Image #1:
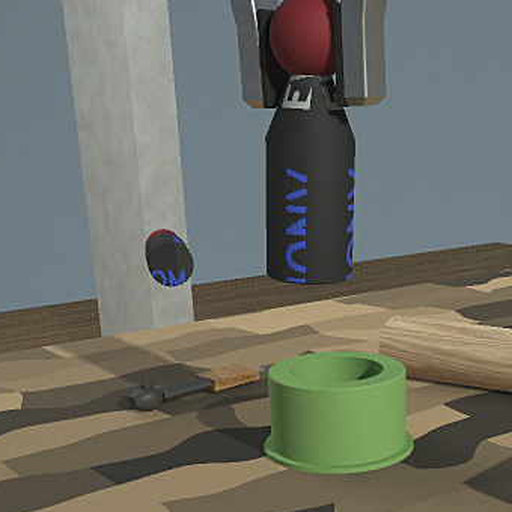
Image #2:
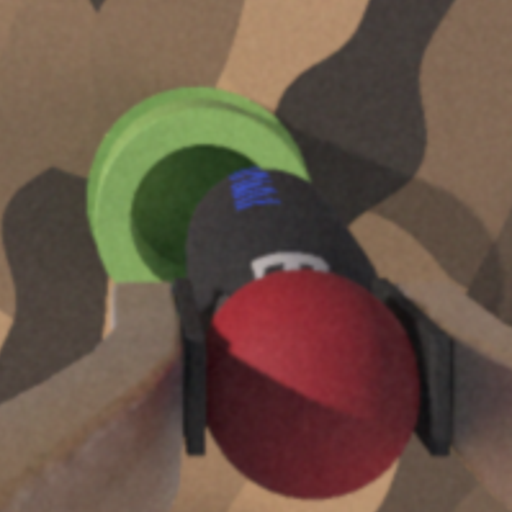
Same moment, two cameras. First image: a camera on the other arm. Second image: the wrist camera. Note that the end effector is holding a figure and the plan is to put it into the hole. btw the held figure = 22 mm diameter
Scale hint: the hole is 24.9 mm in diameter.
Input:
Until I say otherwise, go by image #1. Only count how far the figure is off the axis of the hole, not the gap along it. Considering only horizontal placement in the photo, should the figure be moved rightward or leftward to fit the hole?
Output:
It should be moved rightward.

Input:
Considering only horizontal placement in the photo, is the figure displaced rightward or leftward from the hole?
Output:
It's displaced leftward.

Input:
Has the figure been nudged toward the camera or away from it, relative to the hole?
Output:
Away from it

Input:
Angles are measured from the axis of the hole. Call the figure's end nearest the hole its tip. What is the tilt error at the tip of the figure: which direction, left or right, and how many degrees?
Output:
Left, 2.7°

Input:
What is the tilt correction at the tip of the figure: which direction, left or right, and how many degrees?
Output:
Right, 2.7°

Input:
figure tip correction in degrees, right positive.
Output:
2.7
